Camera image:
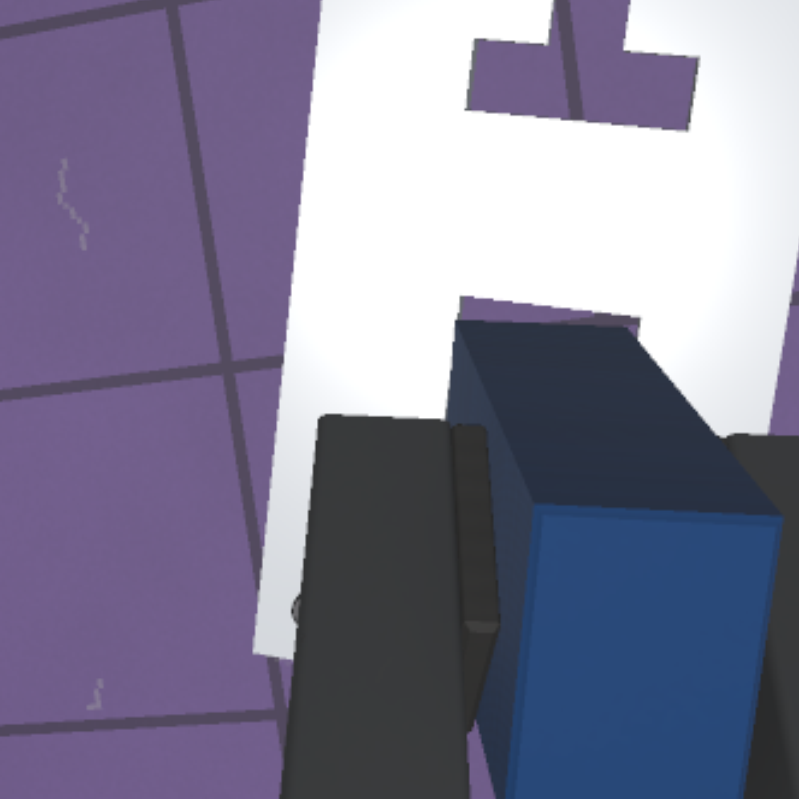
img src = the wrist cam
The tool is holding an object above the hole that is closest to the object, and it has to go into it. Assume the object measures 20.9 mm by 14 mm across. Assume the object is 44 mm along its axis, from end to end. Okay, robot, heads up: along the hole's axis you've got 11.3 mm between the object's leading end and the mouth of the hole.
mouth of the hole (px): [532, 429]
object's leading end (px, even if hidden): [528, 441]
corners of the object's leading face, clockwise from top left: [459, 323], [618, 330], [594, 555], [441, 547]
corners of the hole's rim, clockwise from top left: [460, 294], [641, 317], [604, 563], [429, 535]
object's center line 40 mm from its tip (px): [624, 648]
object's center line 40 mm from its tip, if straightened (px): [497, 575]
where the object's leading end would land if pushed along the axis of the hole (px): [533, 416]
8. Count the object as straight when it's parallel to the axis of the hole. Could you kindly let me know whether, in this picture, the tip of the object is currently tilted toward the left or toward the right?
The tip is tilted toward the left.
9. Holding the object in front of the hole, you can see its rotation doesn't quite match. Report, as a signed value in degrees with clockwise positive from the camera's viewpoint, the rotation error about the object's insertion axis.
-3 degrees
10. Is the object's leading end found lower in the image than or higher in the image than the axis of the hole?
higher
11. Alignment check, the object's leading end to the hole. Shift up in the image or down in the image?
down
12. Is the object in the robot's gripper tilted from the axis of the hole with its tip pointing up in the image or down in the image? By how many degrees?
up, 6°
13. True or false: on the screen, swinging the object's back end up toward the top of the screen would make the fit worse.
False
